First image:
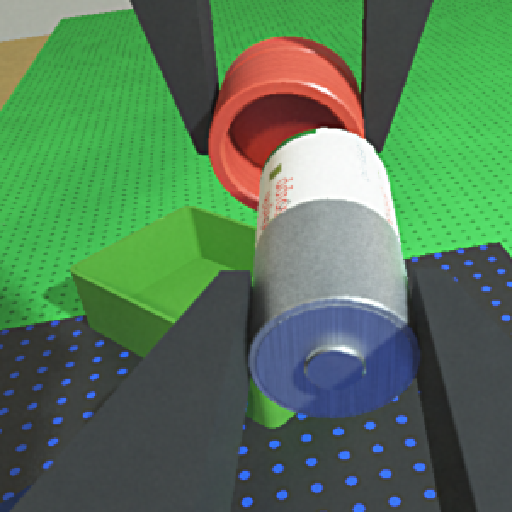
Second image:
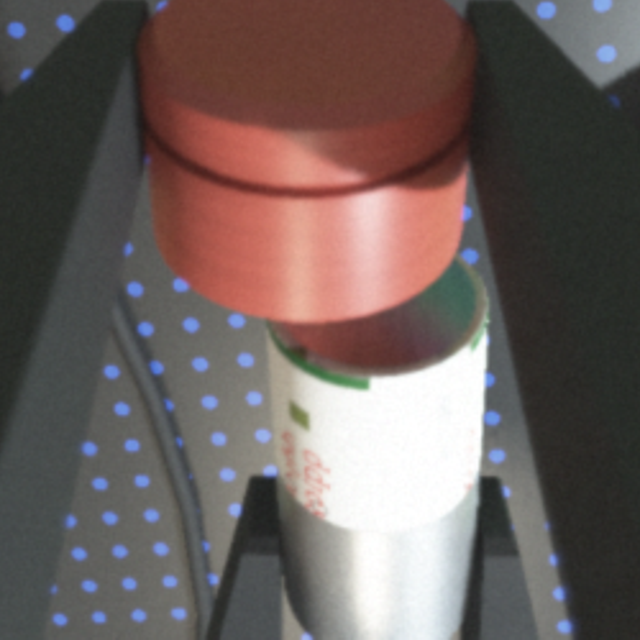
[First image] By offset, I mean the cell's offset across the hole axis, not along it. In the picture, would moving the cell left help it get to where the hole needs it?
Yes
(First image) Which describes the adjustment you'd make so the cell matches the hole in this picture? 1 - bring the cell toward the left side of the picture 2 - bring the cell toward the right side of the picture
1
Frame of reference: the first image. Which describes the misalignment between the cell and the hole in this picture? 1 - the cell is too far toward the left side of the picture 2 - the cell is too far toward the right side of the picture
2
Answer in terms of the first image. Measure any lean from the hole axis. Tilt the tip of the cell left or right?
Right
